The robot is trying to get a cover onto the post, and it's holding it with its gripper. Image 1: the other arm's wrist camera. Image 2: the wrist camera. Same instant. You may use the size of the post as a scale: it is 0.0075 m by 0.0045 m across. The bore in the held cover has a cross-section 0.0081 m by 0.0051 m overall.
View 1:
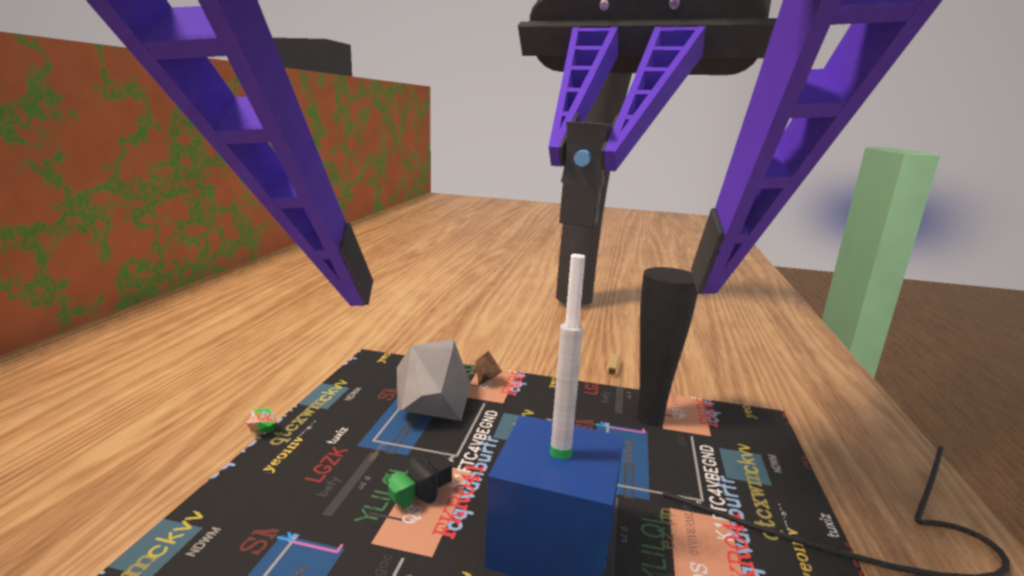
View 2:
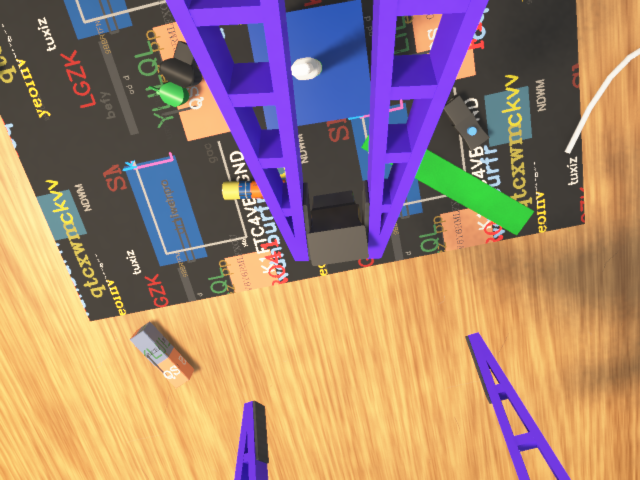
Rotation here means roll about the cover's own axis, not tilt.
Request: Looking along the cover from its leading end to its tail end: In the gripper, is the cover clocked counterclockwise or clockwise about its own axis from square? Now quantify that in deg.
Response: 6° clockwise
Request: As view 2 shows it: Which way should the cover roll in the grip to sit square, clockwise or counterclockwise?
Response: Clockwise
